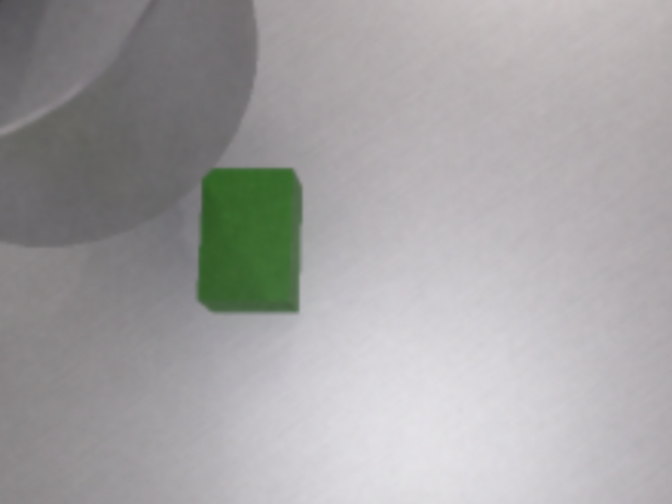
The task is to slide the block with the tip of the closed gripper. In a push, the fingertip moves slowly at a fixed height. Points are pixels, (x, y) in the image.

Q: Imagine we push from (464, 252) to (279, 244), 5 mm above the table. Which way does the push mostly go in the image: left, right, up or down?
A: left

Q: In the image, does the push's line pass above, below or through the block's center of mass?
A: Through it

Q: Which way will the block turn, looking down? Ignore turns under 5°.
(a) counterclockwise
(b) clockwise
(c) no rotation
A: c
